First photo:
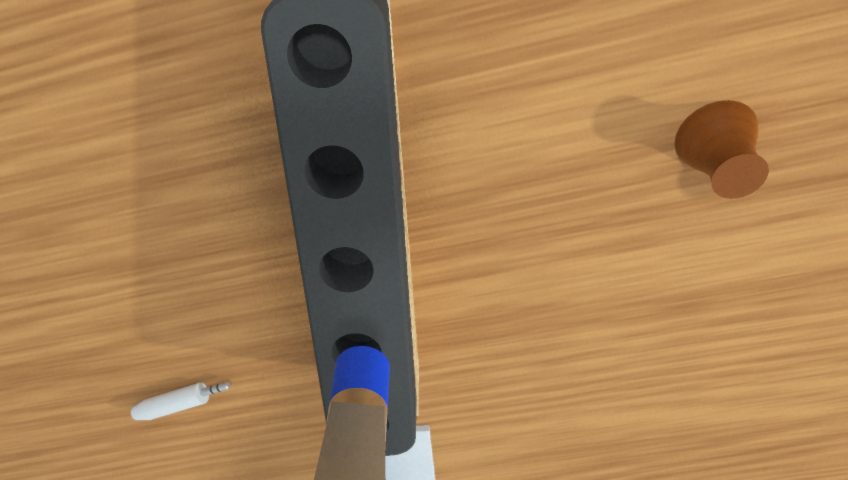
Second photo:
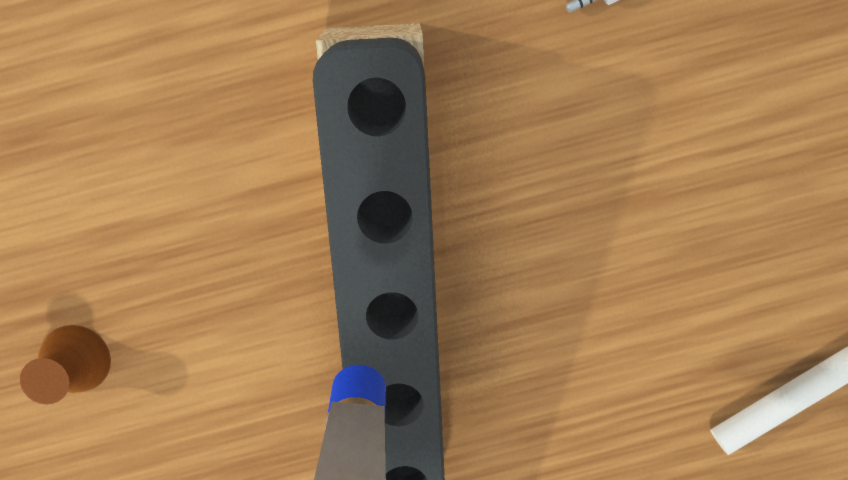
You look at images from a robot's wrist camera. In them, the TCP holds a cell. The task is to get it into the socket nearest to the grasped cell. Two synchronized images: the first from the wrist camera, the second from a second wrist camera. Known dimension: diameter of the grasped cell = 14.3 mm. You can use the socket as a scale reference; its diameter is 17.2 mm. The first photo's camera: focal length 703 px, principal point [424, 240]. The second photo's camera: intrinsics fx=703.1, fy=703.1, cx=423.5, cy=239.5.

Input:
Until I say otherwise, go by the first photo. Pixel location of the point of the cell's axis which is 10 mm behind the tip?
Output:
[359, 392]

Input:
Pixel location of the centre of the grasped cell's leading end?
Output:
[362, 366]

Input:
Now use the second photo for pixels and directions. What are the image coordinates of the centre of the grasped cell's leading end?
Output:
[359, 387]

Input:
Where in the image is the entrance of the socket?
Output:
[392, 316]

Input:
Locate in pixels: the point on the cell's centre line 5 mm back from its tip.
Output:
[358, 397]

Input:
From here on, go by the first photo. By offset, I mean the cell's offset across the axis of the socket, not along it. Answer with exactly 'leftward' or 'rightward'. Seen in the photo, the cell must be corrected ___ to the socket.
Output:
leftward

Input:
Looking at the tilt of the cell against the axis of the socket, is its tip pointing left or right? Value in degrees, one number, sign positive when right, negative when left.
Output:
0.0

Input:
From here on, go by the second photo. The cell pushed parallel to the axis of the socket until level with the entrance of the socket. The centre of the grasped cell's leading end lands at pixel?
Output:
[366, 313]

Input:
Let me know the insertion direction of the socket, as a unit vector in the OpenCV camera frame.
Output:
[-0.03, -0.35, 0.94]

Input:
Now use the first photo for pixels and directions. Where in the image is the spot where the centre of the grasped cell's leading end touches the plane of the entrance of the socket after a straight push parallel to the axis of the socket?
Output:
[372, 272]

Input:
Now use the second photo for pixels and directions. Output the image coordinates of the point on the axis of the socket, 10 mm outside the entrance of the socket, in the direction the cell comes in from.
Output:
[391, 330]

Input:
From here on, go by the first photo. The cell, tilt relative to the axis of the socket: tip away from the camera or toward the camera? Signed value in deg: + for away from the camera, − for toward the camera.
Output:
0.0

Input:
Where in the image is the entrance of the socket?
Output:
[346, 270]
